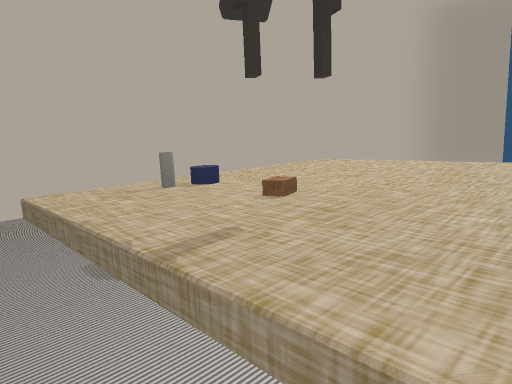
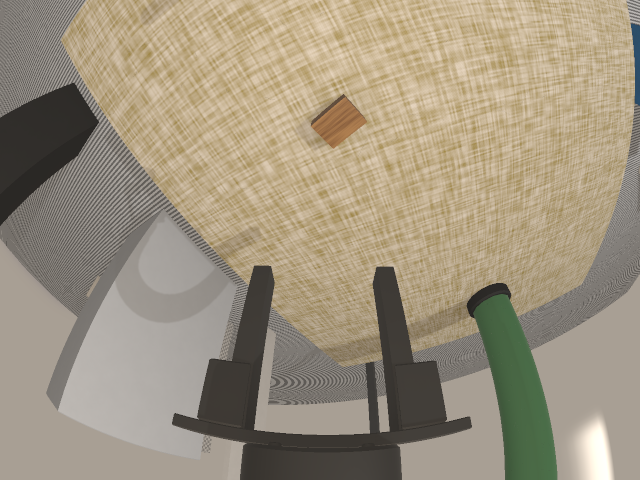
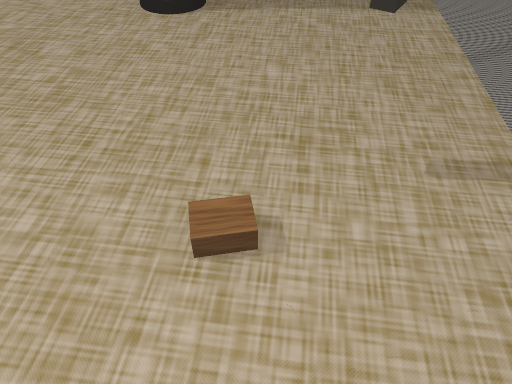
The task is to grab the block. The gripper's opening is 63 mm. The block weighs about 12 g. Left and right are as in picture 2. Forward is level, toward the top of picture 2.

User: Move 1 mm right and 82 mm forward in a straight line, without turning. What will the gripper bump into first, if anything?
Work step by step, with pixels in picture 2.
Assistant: Path of the gripper's tip: [323, 275] to [328, 144]
Height above the table: 125 mm to 125 mm
Nothing is in the way.
Answer: Nothing
